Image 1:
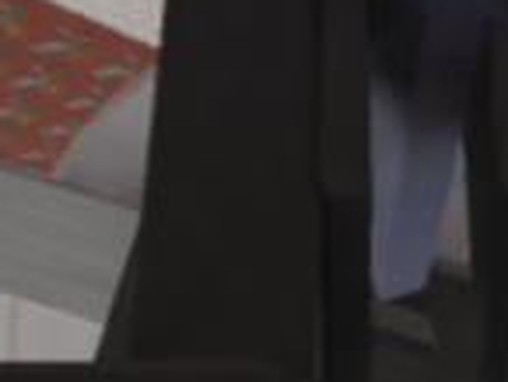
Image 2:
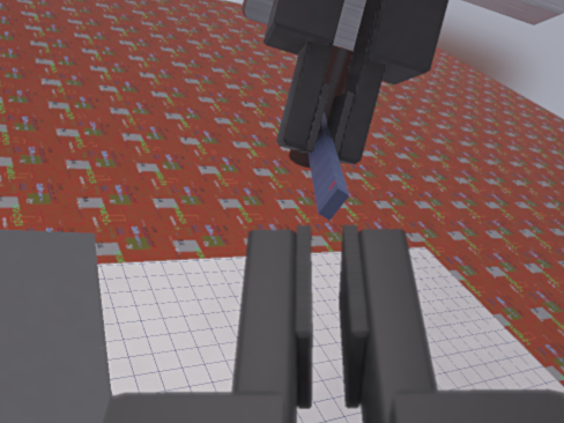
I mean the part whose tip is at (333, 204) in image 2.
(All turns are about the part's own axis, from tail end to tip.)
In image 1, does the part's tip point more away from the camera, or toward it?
away
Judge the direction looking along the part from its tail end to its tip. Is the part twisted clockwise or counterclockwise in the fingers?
counterclockwise
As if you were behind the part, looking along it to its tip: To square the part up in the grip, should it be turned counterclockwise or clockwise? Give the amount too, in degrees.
clockwise, 17.8°
